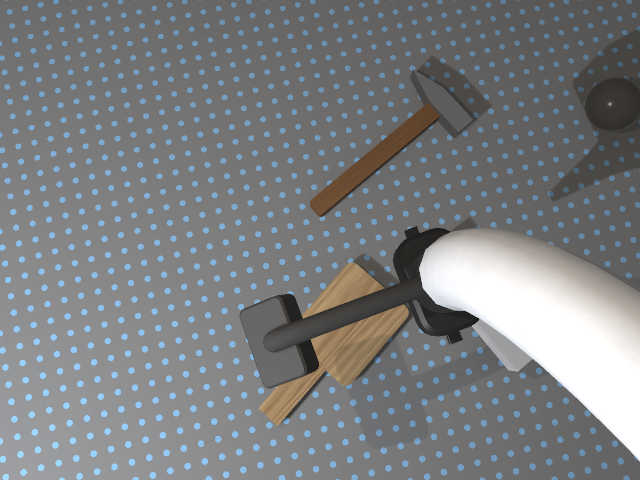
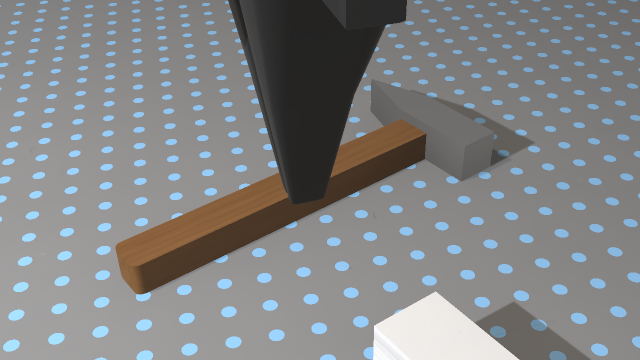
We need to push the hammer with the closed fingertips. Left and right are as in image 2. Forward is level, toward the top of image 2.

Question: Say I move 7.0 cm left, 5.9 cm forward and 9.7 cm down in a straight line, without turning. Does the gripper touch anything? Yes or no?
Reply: No
